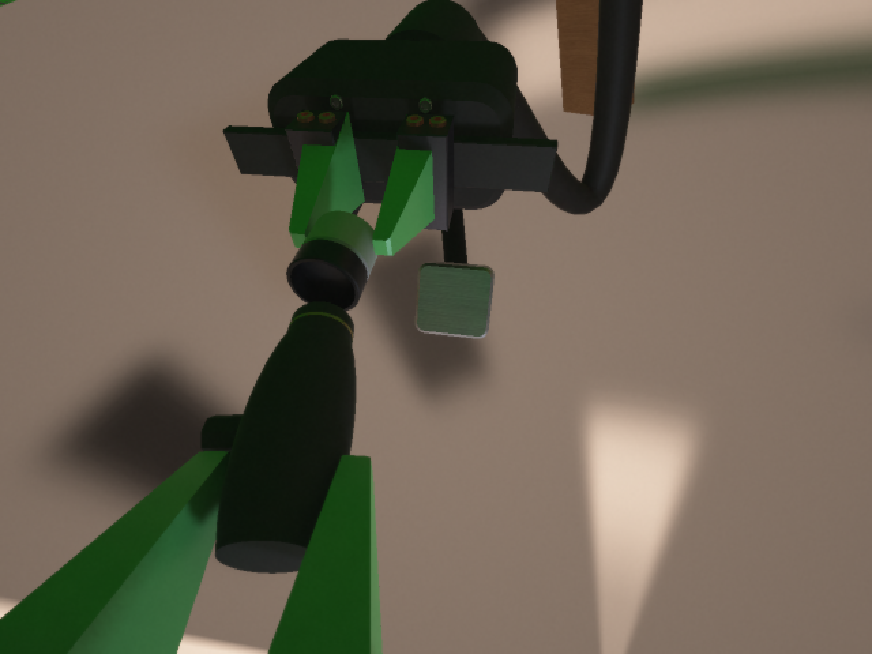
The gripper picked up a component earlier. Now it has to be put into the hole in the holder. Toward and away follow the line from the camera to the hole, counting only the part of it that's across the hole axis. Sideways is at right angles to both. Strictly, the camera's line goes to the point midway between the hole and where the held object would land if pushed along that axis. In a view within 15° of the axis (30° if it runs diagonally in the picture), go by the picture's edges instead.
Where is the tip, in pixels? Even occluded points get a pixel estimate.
(323, 324)
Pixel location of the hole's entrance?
(323, 287)
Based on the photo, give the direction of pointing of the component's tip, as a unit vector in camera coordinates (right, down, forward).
[-0.05, -0.68, 0.73]
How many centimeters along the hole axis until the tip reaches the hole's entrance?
1.10 cm
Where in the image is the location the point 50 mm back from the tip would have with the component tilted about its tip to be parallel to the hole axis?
(232, 518)
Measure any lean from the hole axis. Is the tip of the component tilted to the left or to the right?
The tip is tilted to the left.
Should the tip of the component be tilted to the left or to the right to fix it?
The tip should be tilted to the right.
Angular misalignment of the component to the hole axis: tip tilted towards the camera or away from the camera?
away
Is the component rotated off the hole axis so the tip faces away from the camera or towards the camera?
away
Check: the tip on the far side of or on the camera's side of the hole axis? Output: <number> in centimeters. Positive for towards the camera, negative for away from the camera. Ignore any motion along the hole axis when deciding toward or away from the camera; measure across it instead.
-0.09
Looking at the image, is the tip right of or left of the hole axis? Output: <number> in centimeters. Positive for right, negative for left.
0.45
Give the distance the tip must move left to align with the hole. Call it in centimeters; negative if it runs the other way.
0.45
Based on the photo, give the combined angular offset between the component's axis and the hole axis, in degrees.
14°
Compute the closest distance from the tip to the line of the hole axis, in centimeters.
0.46 cm
